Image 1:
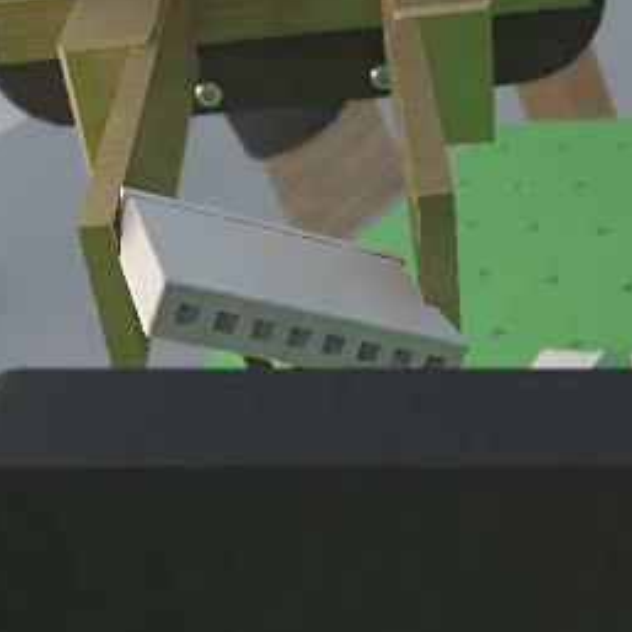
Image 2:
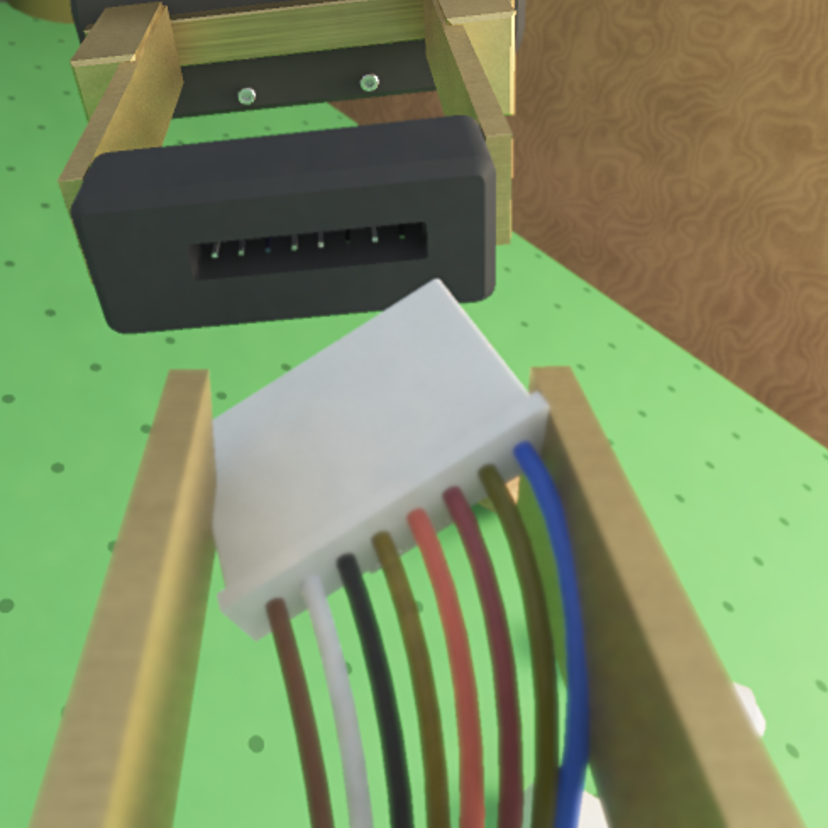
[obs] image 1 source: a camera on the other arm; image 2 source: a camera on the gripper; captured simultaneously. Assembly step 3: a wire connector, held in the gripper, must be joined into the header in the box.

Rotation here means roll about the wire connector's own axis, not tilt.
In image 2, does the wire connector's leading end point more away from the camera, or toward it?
away
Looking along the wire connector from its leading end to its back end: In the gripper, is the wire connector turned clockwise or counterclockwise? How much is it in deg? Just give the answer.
clockwise, 27°
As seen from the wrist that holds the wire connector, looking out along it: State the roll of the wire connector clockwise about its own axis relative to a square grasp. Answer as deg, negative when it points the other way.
-27
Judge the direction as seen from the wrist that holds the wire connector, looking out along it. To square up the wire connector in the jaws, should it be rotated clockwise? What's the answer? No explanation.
yes
